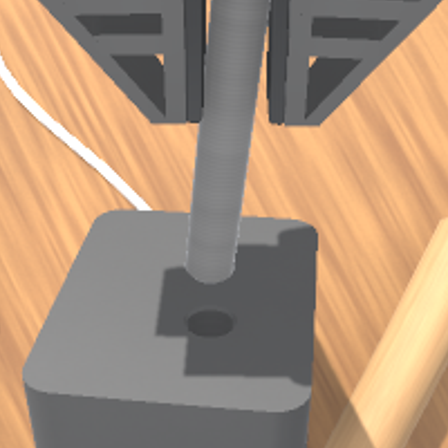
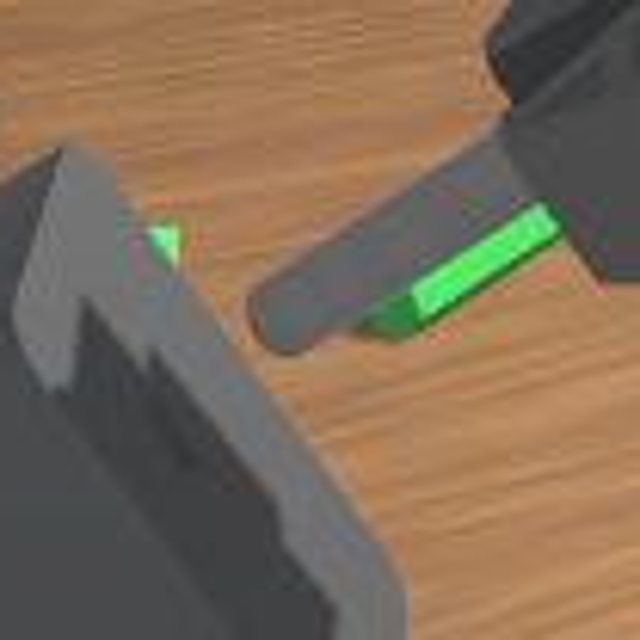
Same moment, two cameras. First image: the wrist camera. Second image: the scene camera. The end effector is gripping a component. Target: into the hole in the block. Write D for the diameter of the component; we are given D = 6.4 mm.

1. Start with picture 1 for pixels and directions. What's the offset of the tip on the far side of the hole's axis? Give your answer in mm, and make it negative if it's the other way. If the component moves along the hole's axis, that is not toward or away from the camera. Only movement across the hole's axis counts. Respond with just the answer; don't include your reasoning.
-3.6
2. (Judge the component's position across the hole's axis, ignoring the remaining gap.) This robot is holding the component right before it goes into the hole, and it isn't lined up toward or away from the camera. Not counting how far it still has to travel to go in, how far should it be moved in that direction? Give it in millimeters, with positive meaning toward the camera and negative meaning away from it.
-3.6 mm
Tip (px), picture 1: (208, 273)
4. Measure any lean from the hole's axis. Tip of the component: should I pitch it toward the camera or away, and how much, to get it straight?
Toward, 5°
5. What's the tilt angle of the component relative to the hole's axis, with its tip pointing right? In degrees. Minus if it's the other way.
-5
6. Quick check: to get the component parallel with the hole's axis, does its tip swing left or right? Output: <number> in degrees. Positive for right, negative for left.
+5
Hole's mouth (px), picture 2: (175, 432)
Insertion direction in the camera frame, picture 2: [-0.83, 0.51, 0.22]
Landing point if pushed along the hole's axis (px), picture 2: (148, 397)
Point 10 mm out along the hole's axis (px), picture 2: (286, 367)
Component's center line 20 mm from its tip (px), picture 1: (224, 141)
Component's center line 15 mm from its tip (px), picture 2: (426, 224)
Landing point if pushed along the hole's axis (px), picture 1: (208, 336)
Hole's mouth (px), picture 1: (210, 321)
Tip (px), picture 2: (264, 328)
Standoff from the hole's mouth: 10.4 mm
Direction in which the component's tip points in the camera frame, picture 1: [-0.10, 0.74, 0.66]
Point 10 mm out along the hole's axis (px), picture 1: (210, 261)
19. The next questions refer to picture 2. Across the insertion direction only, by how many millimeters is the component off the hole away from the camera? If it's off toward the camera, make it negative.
-1.5 mm
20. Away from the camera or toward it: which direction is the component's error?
Toward the camera.
